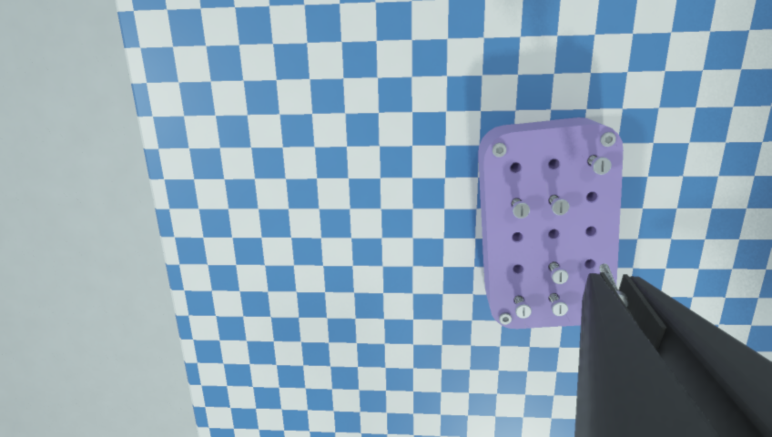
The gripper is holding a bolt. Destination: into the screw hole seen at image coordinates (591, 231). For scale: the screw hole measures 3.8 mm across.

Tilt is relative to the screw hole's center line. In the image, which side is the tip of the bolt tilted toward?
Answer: Right
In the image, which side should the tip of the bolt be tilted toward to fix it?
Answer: Left
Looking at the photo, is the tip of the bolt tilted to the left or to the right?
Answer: To the right.
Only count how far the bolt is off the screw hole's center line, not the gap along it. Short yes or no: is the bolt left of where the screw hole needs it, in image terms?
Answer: Yes
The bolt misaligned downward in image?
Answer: Yes
